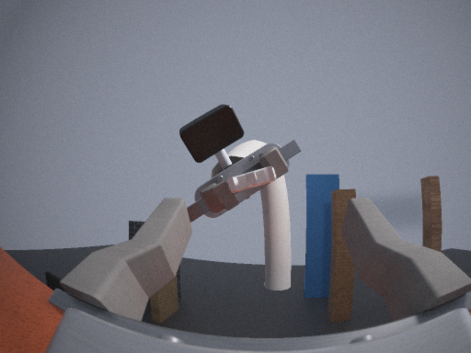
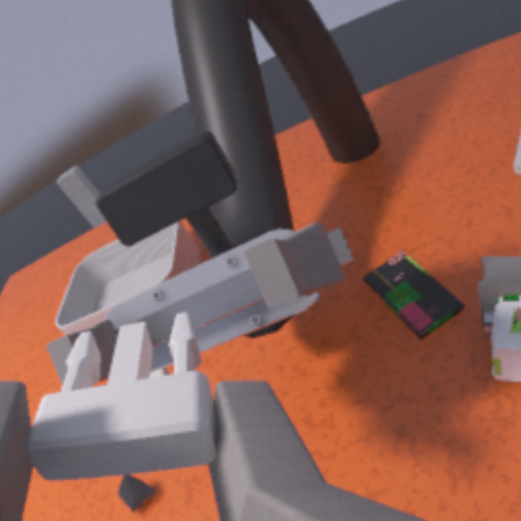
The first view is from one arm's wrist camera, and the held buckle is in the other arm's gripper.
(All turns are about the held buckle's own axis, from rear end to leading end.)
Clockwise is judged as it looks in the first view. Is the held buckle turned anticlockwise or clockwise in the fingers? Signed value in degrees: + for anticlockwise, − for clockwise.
-17
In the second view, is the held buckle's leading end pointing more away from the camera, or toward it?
Away
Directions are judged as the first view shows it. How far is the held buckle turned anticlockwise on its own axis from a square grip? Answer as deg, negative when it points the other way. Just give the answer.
-17
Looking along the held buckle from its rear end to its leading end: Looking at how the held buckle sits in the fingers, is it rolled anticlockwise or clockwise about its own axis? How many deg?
17 deg anticlockwise
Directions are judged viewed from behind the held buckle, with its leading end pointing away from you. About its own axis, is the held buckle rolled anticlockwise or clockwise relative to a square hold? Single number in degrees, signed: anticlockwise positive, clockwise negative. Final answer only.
+17
